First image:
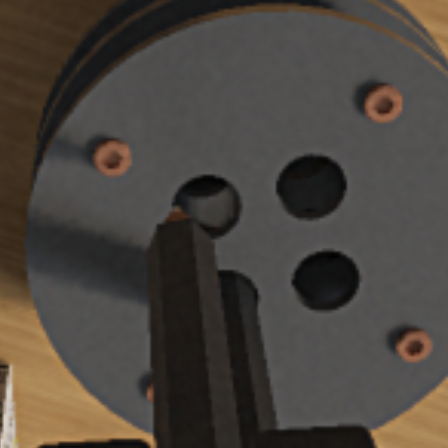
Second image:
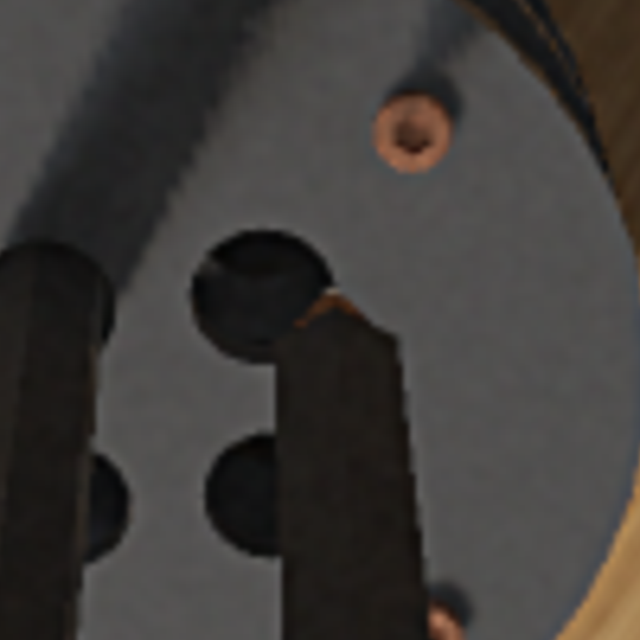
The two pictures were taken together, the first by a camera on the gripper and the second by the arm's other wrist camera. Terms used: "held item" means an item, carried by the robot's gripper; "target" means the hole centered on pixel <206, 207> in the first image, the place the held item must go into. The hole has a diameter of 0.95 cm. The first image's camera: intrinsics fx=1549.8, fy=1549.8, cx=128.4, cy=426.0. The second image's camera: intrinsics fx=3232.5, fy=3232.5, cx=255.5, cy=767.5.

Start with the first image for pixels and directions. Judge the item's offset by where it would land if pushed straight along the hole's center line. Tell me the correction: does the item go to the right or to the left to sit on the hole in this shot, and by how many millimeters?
To the right, 4.0 millimeters
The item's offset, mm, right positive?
-4.0 mm
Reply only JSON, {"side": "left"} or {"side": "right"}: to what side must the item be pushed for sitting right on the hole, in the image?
{"side": "right"}
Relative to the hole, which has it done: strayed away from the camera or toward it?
toward
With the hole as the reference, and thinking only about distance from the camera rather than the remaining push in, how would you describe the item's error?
Closer to the camera than the target
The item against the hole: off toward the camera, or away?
toward the camera
